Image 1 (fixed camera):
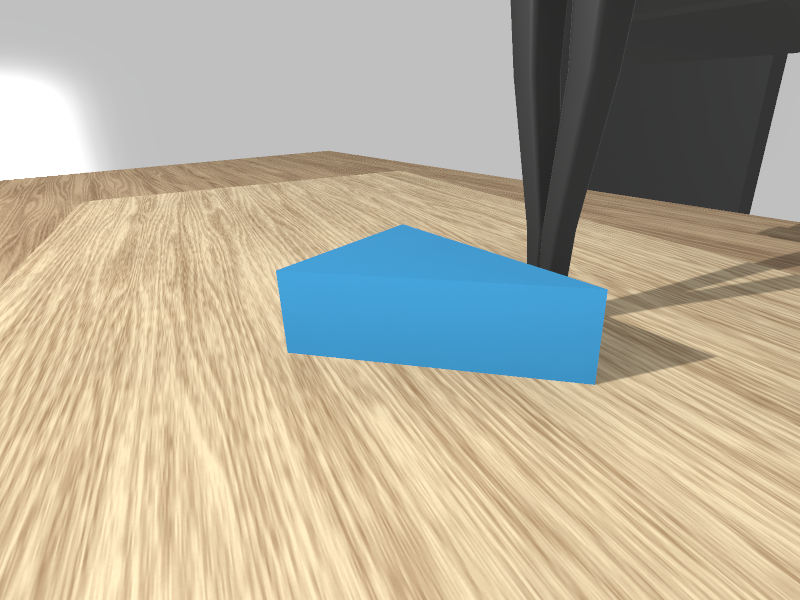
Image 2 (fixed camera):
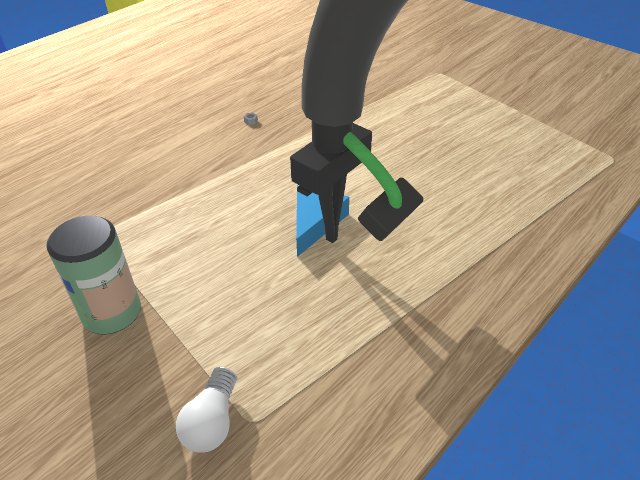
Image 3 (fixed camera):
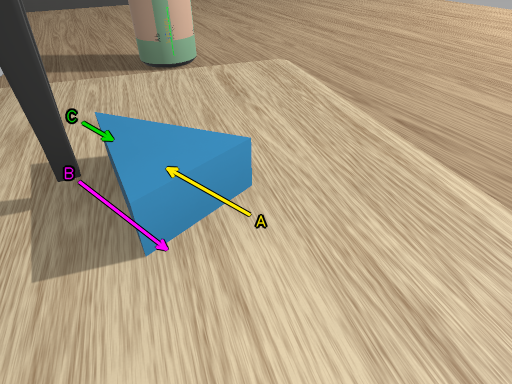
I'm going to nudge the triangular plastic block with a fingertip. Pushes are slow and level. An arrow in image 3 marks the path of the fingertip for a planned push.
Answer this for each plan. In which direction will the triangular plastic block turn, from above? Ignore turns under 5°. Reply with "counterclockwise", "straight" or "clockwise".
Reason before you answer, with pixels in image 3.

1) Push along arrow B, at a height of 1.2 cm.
Center of mass: [162, 169]
Path: [79, 182] to [166, 248]
Looking along the push, its line passes 3.3 cm right of the center of mass.
Pushing on the right turns it counterclockwise.
Answer: counterclockwise
